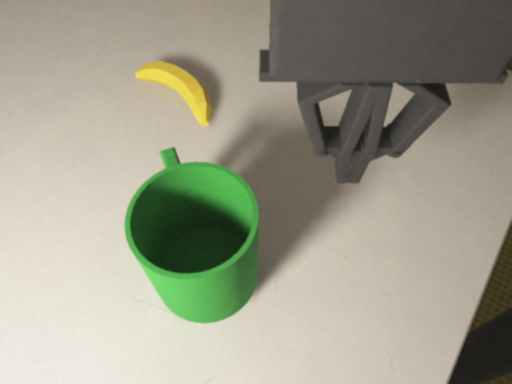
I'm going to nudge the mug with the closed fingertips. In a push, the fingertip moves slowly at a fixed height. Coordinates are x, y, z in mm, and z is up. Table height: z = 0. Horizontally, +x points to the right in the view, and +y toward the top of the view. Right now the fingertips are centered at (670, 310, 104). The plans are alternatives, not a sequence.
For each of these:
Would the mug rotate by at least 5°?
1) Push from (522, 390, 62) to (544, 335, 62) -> No
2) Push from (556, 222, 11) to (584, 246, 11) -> Yes
